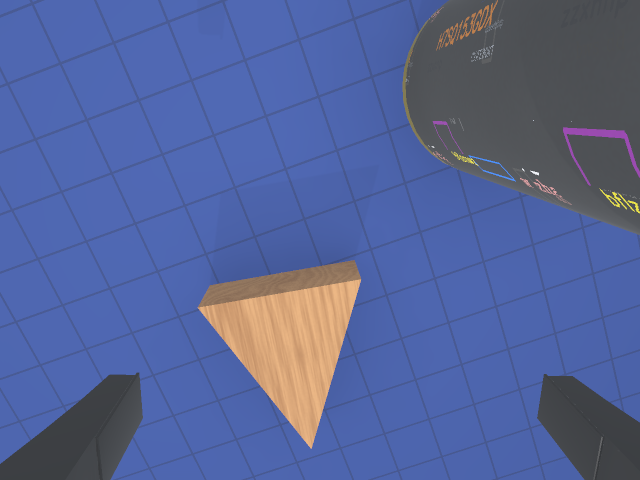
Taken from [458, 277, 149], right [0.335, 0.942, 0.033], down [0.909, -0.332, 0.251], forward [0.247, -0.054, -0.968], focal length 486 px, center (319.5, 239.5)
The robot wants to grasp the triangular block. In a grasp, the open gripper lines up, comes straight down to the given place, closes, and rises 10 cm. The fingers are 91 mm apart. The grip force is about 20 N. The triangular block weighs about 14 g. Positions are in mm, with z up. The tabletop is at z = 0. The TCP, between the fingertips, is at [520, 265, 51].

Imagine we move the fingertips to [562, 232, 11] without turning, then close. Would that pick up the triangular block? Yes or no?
No

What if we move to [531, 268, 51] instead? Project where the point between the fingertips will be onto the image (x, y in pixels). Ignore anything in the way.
[370, 433]

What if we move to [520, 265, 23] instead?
[335, 340]

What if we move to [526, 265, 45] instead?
[350, 405]

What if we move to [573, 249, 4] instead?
[338, 460]

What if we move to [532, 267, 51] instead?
[368, 438]

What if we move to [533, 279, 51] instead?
[419, 425]
